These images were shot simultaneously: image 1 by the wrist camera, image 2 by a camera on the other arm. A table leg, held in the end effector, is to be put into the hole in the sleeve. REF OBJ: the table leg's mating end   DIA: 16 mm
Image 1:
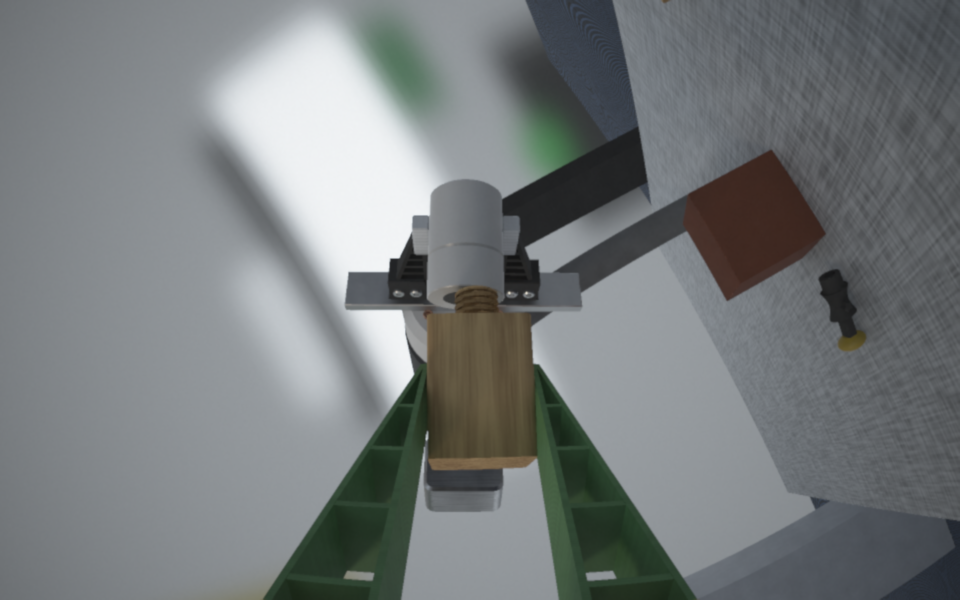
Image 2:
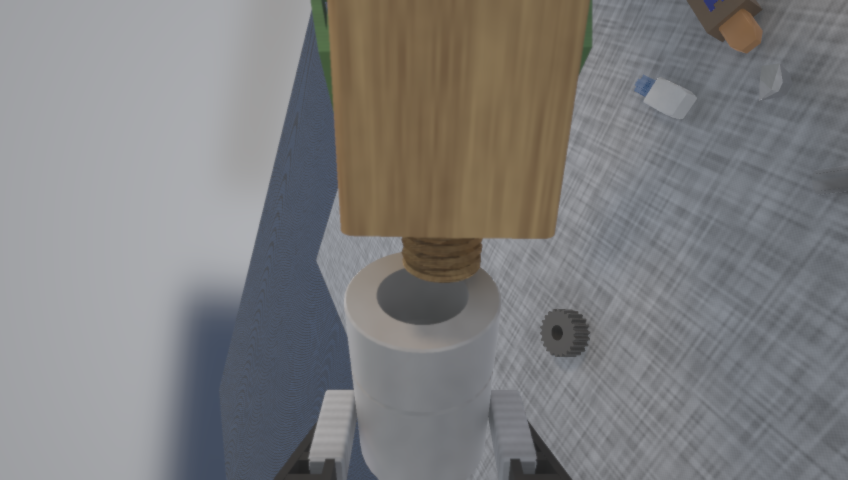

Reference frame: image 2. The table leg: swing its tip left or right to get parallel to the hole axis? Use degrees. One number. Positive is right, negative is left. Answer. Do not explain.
1
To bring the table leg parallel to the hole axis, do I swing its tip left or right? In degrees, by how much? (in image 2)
right, 1°
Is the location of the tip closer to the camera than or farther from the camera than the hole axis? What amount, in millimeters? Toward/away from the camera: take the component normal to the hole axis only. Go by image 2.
farther, 8.2 mm
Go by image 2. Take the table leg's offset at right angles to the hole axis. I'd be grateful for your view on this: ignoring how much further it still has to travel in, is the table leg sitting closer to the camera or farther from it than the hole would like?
farther
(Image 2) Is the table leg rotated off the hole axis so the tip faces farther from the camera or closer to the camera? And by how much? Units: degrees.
closer, 6°
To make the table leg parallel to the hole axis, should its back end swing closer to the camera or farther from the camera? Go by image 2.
closer
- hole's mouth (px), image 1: [465, 298]
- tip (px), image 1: [476, 294]
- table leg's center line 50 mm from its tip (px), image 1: [480, 432]
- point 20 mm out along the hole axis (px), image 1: [465, 350]
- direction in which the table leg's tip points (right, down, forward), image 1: [-0.03, -0.91, 0.40]
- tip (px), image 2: [441, 263]
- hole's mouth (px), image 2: [422, 293]
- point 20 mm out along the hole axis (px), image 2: [422, 197]
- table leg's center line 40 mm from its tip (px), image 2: [450, 46]
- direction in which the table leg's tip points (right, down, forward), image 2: [-0.02, 0.89, 0.46]
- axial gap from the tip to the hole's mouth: 0.9 mm
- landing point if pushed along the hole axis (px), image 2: [441, 267]
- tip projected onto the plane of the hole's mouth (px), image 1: [476, 291]
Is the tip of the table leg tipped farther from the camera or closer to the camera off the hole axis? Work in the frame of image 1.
farther
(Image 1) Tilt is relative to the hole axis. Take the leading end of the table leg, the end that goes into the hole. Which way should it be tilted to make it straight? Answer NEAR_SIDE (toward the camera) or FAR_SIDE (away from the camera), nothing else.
NEAR_SIDE
